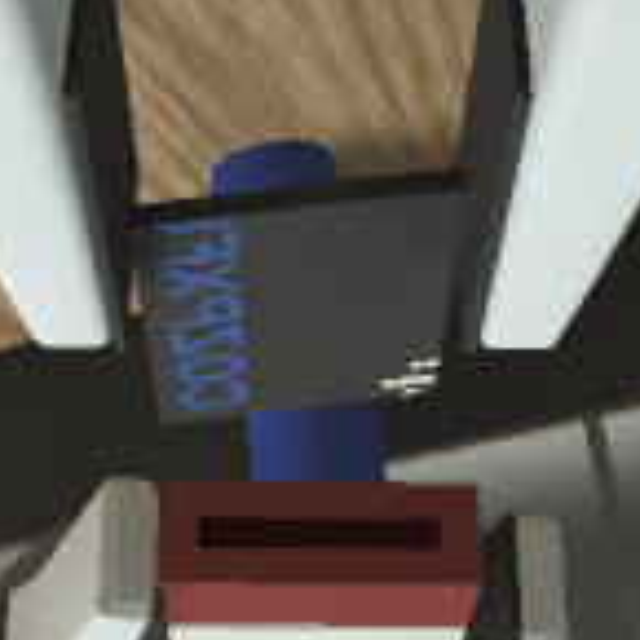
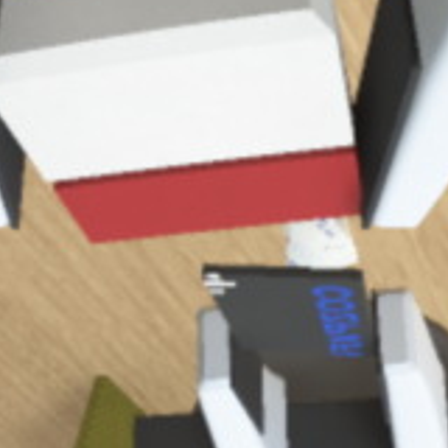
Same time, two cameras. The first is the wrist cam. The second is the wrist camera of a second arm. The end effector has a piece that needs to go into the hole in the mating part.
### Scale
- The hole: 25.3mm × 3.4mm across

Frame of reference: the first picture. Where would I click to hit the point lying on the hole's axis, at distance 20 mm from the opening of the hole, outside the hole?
(325, 453)
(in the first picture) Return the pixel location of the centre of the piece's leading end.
(296, 398)
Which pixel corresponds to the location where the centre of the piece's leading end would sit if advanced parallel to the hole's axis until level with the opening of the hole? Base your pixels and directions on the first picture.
(293, 518)
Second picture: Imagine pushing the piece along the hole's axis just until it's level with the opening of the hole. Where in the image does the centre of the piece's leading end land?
(246, 174)
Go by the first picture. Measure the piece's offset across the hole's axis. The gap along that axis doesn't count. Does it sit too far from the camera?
Yes.
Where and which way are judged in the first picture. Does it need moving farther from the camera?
No.
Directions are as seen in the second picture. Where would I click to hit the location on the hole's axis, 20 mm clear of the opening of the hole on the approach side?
(252, 259)
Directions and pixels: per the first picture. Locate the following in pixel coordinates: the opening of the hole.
(320, 532)
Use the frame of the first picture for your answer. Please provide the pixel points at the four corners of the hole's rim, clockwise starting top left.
(199, 516), (441, 517), (442, 547), (198, 546)
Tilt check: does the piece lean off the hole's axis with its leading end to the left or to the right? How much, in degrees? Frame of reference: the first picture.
0°
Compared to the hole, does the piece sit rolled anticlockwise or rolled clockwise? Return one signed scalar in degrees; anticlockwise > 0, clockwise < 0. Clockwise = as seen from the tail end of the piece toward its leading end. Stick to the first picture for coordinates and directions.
8
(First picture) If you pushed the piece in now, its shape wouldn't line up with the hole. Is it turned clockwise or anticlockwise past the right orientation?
It's turned anticlockwise past it.
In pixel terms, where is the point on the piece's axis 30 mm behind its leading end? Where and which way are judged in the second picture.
(306, 343)
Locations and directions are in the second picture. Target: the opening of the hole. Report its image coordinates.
(224, 188)
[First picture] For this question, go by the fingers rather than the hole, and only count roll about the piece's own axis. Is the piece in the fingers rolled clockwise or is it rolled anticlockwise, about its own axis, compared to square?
Anticlockwise
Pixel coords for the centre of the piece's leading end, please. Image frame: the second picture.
(280, 271)
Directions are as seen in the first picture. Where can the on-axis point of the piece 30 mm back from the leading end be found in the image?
(297, 211)
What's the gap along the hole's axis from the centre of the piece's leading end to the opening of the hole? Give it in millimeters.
28 mm
